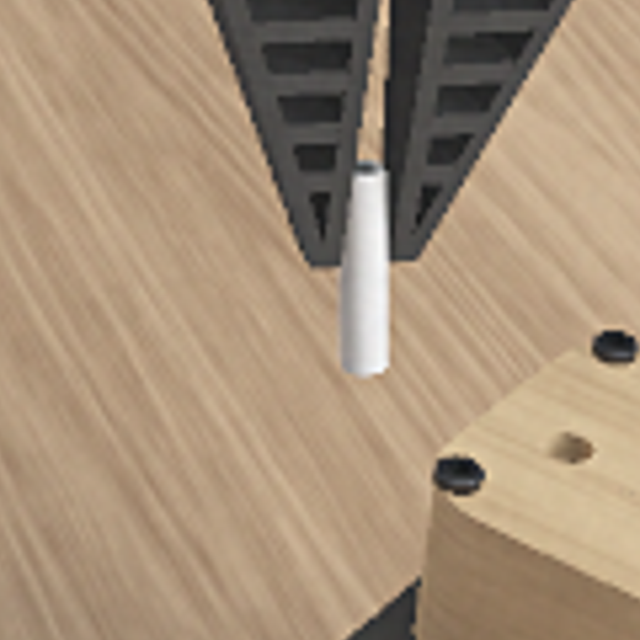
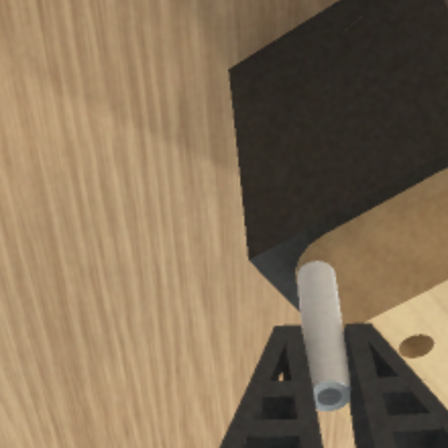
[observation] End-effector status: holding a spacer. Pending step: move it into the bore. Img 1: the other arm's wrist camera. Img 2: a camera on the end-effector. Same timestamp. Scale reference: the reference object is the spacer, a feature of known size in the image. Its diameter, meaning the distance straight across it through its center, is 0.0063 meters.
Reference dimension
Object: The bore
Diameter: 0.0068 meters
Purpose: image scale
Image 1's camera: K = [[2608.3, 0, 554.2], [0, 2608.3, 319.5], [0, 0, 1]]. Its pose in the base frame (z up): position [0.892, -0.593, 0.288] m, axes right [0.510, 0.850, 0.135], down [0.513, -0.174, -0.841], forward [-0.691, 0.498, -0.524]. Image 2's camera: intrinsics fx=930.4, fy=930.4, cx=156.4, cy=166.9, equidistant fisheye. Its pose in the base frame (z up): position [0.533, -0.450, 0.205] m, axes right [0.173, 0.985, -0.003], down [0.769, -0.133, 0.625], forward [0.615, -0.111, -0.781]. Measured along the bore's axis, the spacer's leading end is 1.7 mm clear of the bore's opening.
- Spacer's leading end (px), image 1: (363, 364)
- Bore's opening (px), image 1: (568, 447)
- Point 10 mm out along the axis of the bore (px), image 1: (578, 384)
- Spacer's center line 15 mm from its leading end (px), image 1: (362, 261)
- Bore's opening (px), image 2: (416, 346)
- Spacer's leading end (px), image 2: (316, 276)
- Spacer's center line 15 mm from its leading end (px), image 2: (323, 336)
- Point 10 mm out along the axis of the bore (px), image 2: (426, 389)
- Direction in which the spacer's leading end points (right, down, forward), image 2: [0.07, -0.51, 0.86]
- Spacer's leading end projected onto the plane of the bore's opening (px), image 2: (314, 269)
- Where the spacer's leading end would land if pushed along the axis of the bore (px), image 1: (362, 375)
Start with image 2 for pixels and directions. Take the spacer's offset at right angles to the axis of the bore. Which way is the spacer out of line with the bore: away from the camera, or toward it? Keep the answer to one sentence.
It is out of line toward the camera.
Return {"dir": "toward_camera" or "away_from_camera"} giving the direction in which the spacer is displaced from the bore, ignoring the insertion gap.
{"dir": "toward_camera"}
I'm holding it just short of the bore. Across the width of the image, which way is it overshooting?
To the left.
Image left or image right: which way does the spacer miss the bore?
Image left
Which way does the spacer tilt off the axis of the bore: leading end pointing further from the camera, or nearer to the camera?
Further
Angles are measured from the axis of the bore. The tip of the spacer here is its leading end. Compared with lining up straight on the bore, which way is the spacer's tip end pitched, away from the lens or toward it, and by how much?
Away from the lens, 9°
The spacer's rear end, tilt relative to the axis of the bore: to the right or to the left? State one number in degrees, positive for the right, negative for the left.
-1
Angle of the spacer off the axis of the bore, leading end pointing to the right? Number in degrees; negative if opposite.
1
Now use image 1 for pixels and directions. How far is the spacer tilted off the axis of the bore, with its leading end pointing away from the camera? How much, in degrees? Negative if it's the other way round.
-6
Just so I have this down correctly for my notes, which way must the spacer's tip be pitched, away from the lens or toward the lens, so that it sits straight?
Away
